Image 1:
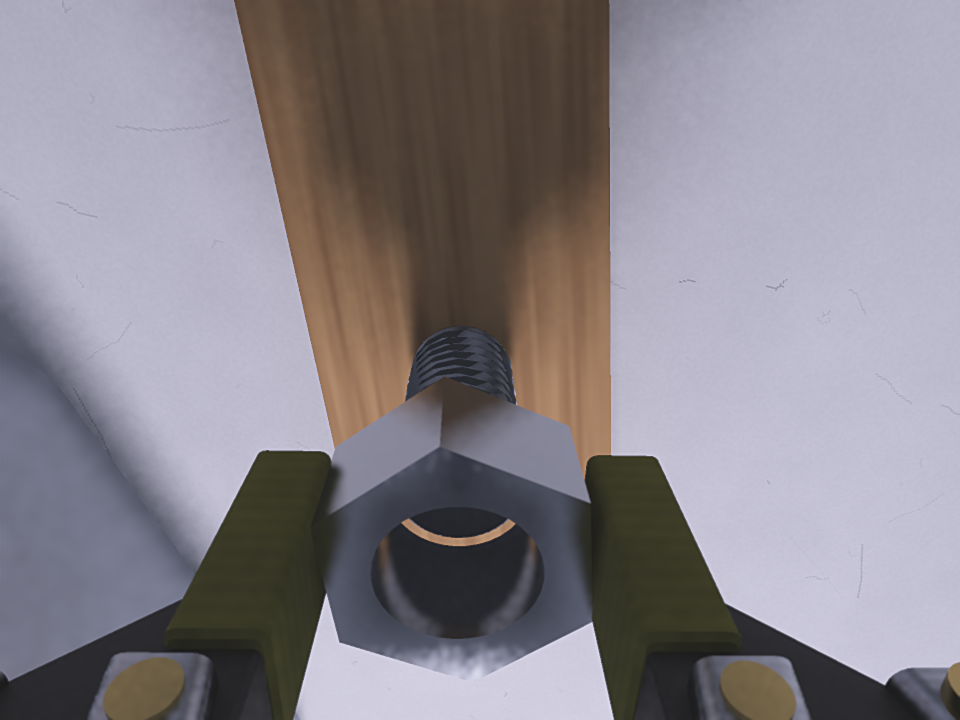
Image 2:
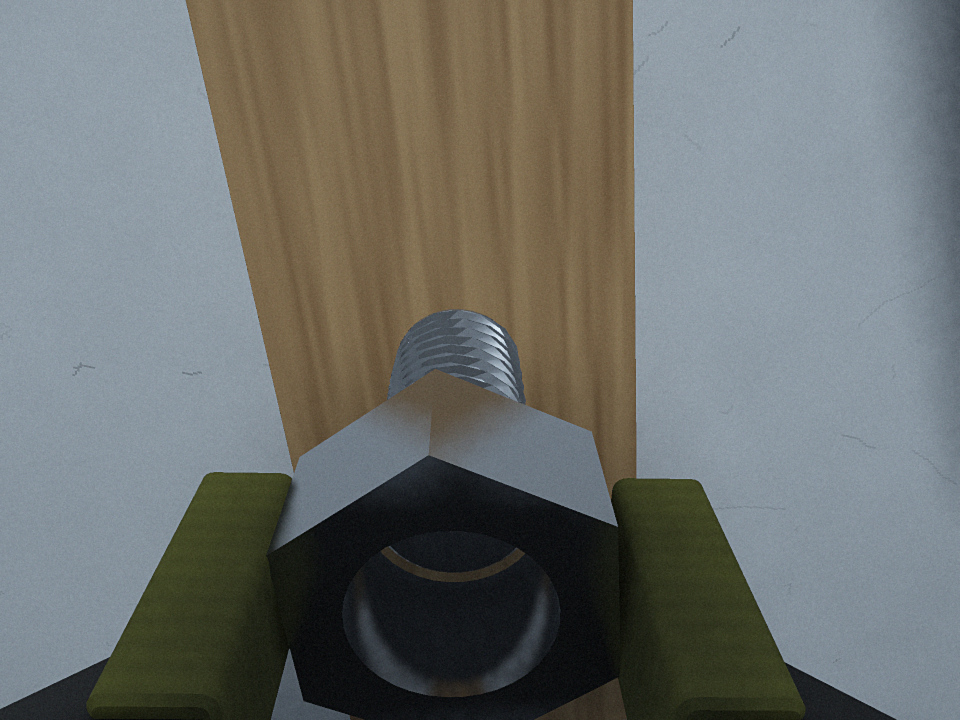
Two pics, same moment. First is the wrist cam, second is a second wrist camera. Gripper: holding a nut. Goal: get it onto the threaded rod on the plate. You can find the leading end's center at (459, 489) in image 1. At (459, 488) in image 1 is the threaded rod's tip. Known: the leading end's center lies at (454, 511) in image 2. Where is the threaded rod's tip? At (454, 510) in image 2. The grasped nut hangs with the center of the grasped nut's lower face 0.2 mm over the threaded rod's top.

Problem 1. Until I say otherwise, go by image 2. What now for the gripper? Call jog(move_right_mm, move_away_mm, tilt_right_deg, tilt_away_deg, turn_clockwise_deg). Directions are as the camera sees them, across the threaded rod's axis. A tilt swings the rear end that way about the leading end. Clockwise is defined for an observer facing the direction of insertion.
jog(0.0, 0.0, 0, 0, 0)
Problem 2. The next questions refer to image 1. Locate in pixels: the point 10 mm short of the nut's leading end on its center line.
(458, 550)
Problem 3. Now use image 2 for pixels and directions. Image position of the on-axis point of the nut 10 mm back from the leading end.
(452, 586)
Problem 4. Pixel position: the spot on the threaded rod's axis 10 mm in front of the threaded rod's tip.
(452, 585)
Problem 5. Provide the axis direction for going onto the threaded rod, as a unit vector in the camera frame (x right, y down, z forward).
[-0.02, -0.43, 0.90]
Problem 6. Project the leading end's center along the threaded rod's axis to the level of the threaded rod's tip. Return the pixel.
(454, 510)
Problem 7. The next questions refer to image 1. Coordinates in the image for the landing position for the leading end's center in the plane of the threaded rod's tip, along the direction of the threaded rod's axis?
(459, 488)
